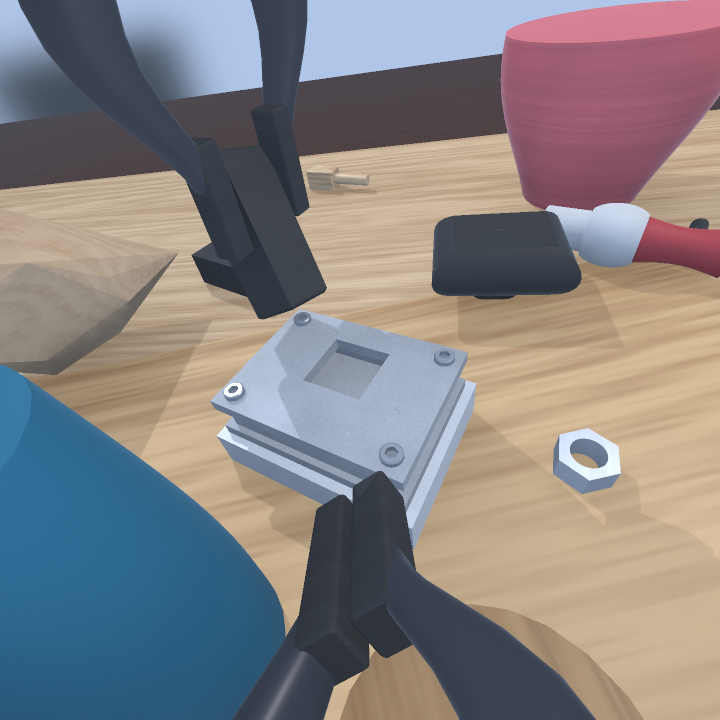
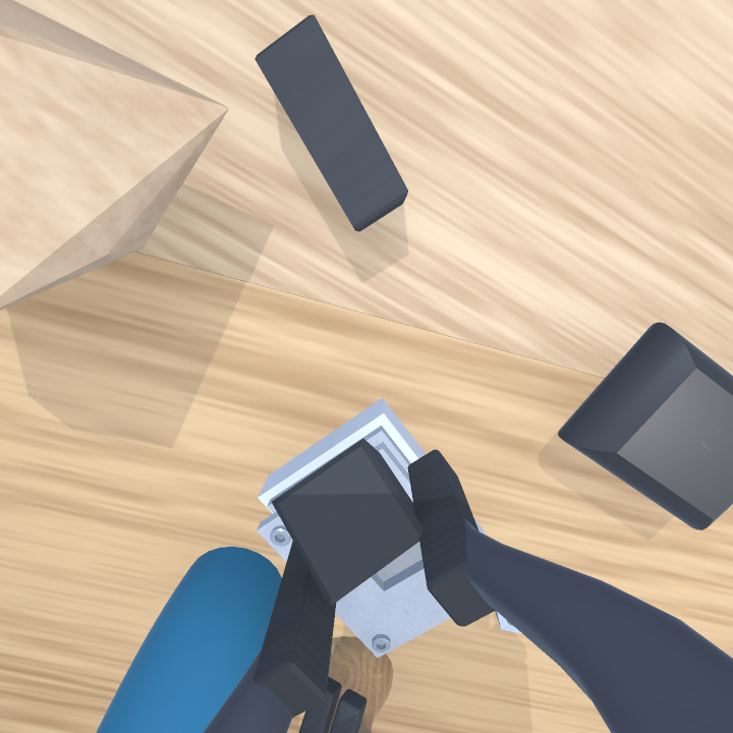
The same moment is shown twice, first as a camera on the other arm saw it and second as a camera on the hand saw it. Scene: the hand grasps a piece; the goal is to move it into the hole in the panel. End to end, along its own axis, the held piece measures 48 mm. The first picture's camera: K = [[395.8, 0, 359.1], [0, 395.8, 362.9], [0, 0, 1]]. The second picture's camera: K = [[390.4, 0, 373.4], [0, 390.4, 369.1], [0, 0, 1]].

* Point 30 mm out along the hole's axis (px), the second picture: (396, 646)
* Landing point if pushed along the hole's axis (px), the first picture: (300, 327)
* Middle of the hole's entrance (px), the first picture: (346, 367)
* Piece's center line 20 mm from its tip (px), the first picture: (267, 249)
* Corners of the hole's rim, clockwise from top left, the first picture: (336, 339), (389, 354), (359, 399), (303, 380)
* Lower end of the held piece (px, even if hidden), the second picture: (371, 499)
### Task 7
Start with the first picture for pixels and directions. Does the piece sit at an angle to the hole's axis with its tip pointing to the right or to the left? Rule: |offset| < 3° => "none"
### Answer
Right
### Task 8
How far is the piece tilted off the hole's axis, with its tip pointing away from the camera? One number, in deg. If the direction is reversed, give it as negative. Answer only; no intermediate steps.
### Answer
-30
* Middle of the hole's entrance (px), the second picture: (391, 556)
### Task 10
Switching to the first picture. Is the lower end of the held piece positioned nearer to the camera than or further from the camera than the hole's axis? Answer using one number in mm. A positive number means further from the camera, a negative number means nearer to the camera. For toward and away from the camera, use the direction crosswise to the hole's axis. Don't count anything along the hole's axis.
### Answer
+25
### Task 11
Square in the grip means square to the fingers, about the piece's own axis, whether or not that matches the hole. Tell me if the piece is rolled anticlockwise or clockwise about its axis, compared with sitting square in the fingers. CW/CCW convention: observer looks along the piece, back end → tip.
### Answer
Anticlockwise
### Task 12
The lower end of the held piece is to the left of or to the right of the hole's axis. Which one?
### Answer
Left
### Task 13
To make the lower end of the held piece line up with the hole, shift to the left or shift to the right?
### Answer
Right
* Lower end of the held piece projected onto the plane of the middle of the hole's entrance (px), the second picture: (371, 480)
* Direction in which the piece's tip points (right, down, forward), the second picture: [0.07, 0.26, 0.96]
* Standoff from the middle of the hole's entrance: 9 mm
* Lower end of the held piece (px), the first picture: (294, 305)
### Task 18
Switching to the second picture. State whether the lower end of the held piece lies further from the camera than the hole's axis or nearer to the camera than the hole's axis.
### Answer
Nearer
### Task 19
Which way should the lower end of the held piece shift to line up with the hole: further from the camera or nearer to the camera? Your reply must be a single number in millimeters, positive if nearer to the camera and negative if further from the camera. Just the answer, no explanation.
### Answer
-27
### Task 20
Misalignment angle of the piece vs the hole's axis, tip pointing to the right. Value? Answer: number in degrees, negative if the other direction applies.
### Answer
+3
